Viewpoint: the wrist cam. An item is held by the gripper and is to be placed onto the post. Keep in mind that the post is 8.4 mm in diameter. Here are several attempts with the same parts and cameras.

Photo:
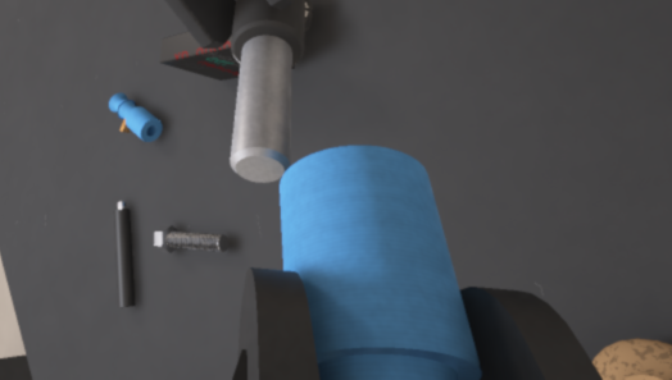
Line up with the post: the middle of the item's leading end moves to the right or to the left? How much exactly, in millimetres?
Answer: 12.2 mm left
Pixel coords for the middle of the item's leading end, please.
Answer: (351, 184)

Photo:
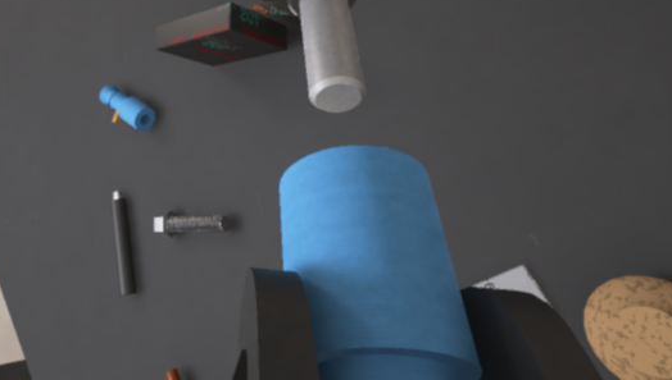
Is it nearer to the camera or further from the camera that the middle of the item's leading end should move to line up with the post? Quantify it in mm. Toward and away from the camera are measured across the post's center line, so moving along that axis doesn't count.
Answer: 0.0 mm
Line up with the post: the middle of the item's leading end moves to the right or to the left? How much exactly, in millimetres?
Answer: 0.0 mm
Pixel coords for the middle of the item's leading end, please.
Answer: (351, 184)

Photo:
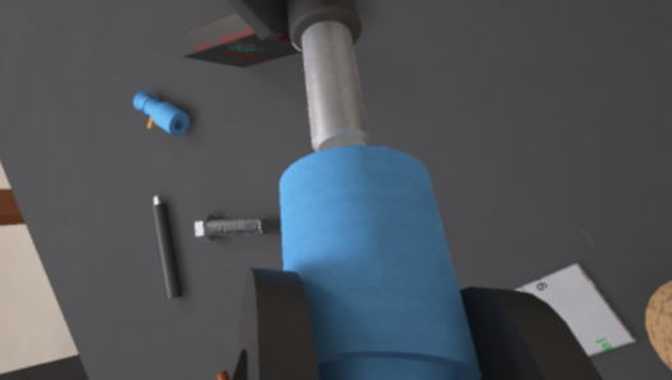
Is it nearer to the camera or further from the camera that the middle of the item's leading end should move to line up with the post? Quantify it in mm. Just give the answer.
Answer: 4.1 mm further
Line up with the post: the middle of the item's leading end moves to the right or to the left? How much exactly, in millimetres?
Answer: 0.7 mm left
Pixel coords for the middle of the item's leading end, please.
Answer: (351, 183)
